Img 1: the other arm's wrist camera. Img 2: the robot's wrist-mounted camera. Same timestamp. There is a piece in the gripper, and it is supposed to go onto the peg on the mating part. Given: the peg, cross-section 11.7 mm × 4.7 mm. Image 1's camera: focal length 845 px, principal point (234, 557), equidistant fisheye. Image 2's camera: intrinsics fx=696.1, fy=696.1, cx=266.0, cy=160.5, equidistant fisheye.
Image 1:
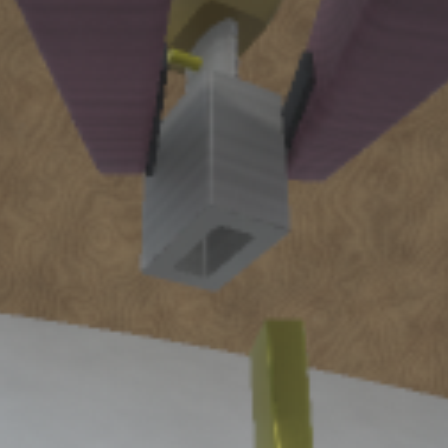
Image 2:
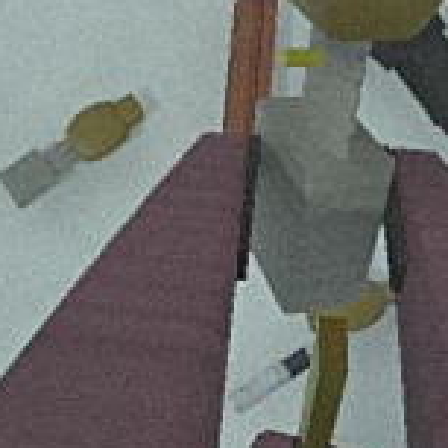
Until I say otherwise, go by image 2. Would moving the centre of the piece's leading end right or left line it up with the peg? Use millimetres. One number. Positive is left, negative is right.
-7
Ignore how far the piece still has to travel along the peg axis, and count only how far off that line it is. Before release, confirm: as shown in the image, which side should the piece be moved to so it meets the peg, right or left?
Right
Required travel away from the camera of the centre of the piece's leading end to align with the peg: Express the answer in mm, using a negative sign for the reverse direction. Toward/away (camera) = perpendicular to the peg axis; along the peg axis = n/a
-2
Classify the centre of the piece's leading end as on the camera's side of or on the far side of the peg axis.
Far side
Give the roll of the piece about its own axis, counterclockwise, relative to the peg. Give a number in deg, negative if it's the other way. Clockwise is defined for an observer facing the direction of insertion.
22
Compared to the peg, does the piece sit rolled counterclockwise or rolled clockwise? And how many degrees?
Counterclockwise, 22 deg
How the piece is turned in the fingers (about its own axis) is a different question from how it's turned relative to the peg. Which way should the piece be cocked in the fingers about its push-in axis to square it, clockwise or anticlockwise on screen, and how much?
clockwise, 22°
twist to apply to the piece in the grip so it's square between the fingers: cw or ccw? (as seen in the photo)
cw
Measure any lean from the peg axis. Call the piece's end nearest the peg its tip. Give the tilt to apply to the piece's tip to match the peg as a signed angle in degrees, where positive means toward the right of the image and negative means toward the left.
+2°
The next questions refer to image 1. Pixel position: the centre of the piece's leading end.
(212, 252)
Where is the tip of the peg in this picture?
(275, 337)
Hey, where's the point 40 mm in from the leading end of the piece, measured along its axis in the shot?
(211, 40)
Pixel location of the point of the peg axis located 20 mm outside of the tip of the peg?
(265, 200)
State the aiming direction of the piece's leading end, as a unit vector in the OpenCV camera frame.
[0.02, 0.98, -0.18]
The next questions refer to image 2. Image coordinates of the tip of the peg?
(333, 343)
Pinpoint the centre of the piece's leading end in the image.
(299, 266)
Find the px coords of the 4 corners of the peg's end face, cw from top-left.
(318, 315), (346, 317), (349, 373), (318, 372)
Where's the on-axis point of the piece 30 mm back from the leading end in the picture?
(331, 82)
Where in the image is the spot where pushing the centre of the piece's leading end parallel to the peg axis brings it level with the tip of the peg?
(290, 325)
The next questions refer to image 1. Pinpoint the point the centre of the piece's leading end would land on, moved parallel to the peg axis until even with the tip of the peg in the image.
(216, 346)
